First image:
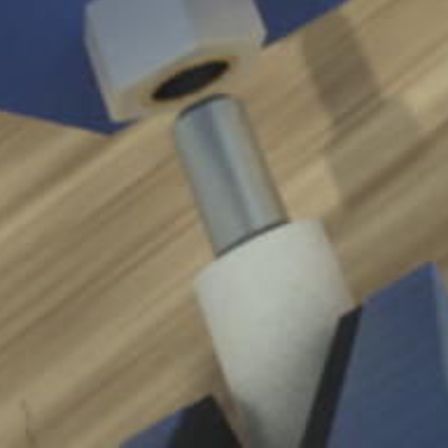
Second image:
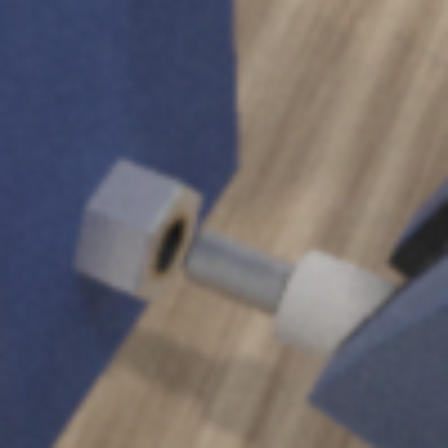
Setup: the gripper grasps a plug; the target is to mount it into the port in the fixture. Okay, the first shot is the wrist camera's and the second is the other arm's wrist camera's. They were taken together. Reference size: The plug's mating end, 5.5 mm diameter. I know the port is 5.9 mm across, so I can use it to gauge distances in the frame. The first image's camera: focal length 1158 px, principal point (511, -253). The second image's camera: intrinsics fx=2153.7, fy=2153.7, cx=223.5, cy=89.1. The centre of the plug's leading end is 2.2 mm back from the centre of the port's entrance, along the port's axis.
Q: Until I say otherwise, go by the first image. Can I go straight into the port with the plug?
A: Yes. It's lined up and straight, so guide it straight in.
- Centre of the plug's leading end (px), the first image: (203, 106)
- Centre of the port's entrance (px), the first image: (190, 80)
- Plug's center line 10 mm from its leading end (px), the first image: (252, 238)
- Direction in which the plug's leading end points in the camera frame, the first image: [-0.46, -0.77, 0.44]
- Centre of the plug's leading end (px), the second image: (192, 252)
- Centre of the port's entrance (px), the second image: (170, 245)
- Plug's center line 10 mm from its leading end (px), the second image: (287, 291)
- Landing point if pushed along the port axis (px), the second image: (171, 243)
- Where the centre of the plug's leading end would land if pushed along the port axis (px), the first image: (192, 79)
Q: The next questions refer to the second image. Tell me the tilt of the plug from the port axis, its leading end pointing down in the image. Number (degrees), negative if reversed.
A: 0
